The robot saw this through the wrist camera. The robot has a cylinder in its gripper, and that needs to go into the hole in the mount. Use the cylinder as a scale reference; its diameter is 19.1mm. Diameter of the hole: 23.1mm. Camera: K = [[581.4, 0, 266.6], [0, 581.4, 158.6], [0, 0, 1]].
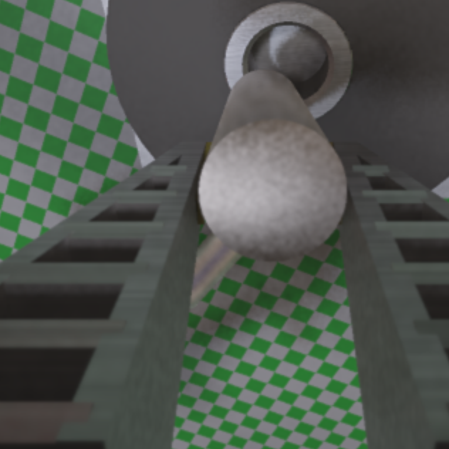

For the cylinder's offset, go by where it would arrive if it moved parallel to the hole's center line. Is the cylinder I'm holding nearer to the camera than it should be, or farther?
It's farther than it should be.
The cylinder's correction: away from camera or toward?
Toward the camera.
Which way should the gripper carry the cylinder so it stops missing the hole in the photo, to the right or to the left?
It should carry it to the right.
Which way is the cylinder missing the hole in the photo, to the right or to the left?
It's missing it to the left.
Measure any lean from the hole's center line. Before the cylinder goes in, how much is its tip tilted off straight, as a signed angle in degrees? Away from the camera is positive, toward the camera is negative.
+16°
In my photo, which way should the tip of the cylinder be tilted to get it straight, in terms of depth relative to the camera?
Toward the camera
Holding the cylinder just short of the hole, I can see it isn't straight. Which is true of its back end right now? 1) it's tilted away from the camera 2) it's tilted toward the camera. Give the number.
2
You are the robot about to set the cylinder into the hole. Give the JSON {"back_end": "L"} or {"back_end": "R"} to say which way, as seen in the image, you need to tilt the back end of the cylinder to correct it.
{"back_end": "L"}
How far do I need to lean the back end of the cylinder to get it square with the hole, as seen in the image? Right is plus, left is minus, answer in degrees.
-3°
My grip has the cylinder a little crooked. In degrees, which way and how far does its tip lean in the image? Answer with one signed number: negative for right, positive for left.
3°
